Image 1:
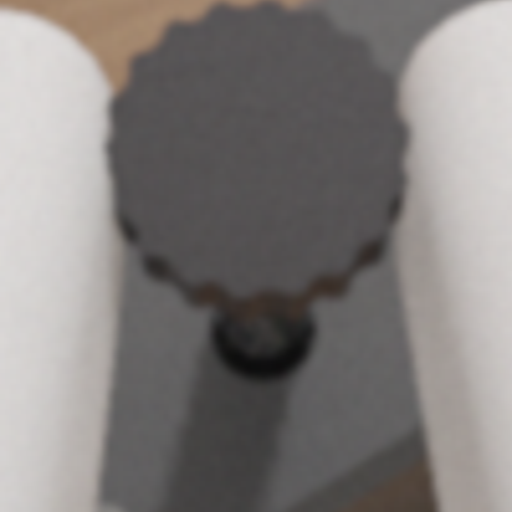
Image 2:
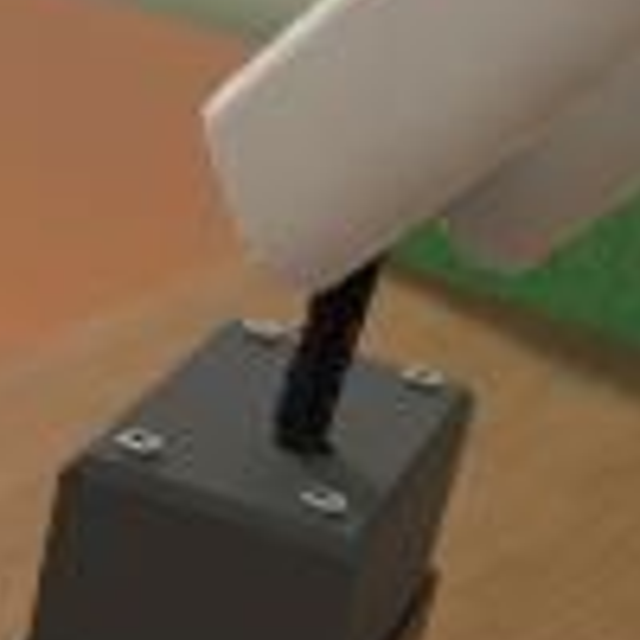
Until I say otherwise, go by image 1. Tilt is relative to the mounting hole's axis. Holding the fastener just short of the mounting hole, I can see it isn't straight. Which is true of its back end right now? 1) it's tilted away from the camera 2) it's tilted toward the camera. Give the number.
2
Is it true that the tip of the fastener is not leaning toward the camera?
Yes
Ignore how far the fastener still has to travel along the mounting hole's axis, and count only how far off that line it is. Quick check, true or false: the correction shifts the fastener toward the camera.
True
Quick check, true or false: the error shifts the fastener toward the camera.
False
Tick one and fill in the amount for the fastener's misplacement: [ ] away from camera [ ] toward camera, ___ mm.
Away from camera, 1.2 mm
